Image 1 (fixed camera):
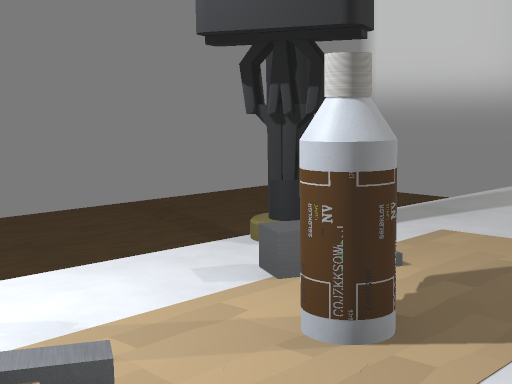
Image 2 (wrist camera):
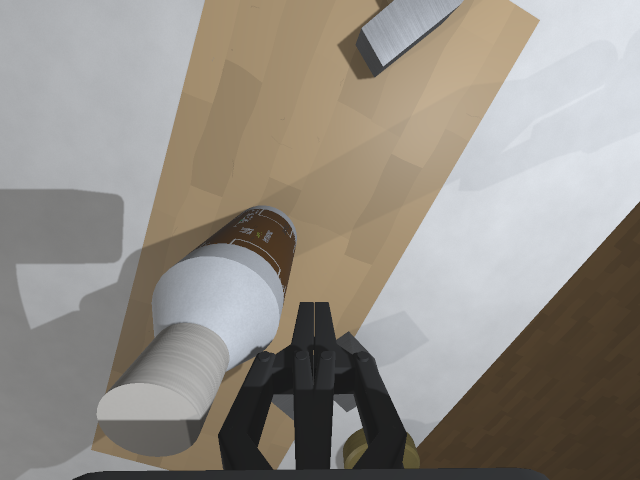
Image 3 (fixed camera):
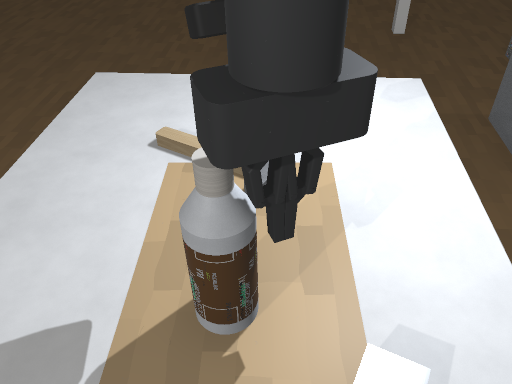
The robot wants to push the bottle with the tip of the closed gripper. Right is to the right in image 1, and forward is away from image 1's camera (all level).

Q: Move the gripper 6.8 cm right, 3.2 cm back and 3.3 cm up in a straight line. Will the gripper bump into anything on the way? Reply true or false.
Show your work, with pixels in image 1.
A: Path of the gripper's tip: (285, 178) to (401, 128)
Height above the table: 9.2 cm to 12.4 cm
After 0.7 cm, a finger hits the bottle at (334, 55).
Answer: true
